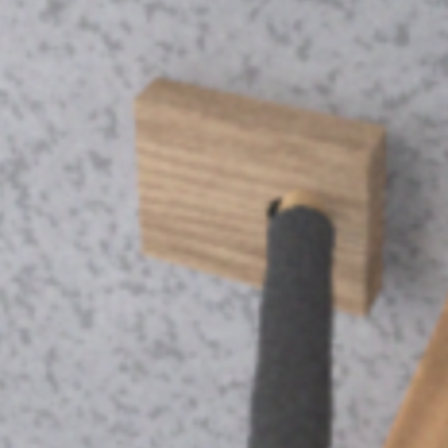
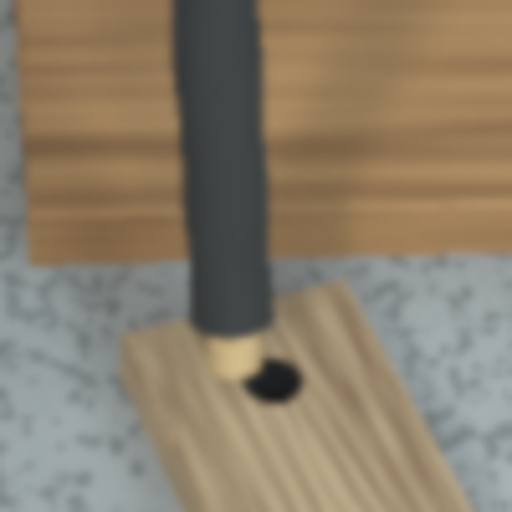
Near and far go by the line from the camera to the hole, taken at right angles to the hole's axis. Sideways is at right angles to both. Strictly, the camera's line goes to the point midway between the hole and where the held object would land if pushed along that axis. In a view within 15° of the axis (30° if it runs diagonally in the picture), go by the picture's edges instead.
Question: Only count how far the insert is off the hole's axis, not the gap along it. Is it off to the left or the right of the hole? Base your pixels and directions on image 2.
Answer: left
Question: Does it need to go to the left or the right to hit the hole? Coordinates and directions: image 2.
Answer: right
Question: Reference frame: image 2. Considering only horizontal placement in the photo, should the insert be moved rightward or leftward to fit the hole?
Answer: It should be moved rightward.
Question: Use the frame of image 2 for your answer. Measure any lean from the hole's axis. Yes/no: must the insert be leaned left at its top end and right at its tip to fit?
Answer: no
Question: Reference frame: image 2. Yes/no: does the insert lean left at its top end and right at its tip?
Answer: yes
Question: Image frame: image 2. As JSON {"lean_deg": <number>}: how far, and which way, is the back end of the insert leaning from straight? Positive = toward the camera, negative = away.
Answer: {"lean_deg": -18.1}
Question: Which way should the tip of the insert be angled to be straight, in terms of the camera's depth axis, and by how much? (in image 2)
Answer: Away from the camera, 18.1°
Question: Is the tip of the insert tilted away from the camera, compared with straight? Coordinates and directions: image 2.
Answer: No
